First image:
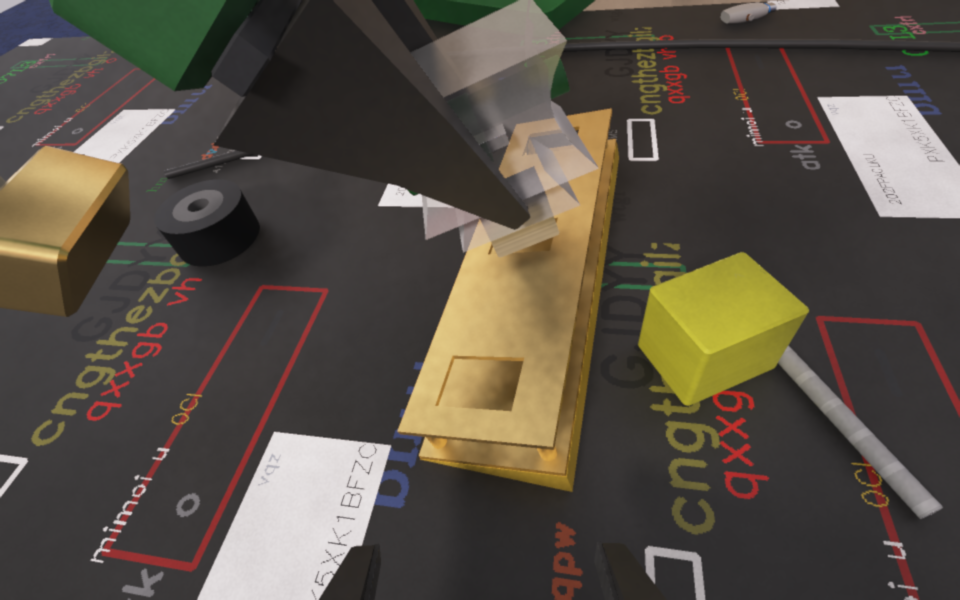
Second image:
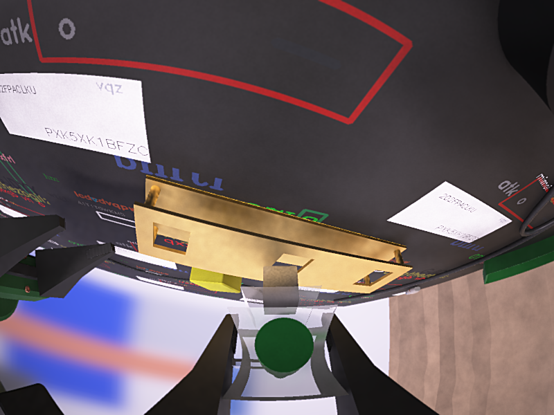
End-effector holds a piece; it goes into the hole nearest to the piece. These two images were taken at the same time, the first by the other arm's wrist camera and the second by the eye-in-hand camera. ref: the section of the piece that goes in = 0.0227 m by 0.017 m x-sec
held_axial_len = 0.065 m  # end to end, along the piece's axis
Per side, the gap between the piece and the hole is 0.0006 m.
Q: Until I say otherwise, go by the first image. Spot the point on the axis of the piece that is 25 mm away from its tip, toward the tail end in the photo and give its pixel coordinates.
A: [501, 176]
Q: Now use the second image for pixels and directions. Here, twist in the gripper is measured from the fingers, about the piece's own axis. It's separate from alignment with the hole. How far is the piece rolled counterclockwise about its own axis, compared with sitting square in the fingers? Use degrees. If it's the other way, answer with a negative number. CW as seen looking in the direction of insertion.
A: 1
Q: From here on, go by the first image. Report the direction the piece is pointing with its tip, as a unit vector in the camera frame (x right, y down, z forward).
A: [0.36, 0.65, 0.67]
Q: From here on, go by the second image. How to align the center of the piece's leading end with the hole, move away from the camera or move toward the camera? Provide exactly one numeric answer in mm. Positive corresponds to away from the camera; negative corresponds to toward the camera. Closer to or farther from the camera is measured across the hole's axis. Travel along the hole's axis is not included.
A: -0.6
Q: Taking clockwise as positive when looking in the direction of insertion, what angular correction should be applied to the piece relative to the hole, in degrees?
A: 23°
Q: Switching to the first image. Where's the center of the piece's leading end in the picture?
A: [524, 232]
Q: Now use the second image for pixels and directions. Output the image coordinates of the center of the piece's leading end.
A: [279, 275]
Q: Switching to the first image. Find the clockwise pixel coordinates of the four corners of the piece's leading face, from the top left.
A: [493, 231], [547, 209], [558, 234], [500, 257]
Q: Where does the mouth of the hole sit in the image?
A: [523, 235]
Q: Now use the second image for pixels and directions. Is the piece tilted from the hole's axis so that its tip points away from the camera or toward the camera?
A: Away
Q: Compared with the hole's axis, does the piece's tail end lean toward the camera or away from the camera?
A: Toward
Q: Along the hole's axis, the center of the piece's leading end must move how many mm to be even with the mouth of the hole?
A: 5.3 mm
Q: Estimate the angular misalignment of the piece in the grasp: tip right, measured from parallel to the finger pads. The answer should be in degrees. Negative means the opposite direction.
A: 0
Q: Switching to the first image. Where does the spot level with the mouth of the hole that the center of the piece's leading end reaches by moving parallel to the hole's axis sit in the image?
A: [528, 243]
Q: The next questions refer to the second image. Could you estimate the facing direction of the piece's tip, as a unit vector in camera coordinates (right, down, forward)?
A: [-0.02, -0.72, 0.69]
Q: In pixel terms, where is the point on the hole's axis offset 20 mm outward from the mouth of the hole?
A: [290, 300]
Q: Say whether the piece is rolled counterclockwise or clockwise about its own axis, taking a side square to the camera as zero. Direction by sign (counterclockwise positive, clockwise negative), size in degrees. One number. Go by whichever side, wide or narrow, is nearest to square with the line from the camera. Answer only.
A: -2
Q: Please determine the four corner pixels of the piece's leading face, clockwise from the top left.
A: [264, 266], [295, 265], [292, 283], [265, 284]
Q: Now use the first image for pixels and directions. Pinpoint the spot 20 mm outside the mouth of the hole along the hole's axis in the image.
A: [508, 192]
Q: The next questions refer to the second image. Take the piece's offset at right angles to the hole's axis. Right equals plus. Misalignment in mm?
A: -5.5 mm
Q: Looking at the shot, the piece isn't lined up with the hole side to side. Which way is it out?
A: Left
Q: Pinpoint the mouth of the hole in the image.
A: [289, 266]
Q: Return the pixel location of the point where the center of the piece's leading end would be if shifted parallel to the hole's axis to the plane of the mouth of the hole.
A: [279, 267]
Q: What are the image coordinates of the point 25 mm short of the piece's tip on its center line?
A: [280, 319]
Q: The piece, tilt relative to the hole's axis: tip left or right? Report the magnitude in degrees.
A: 0°
